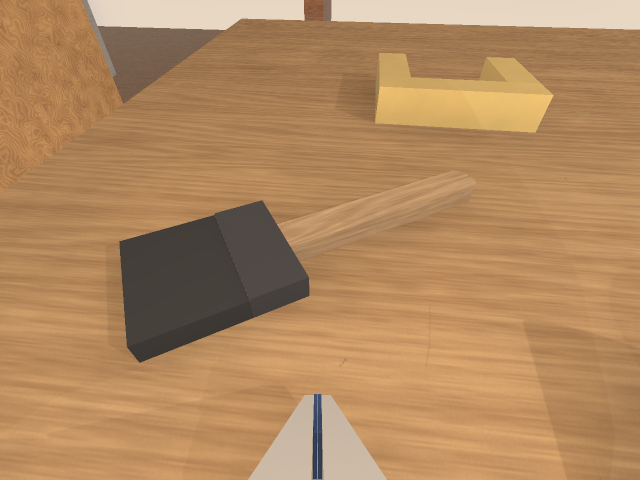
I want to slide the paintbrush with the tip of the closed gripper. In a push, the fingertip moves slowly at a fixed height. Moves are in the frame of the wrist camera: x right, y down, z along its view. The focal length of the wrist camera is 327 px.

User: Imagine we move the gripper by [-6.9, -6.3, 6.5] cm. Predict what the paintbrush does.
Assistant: It slides, and turns clockwise by about 30° (seen from above).
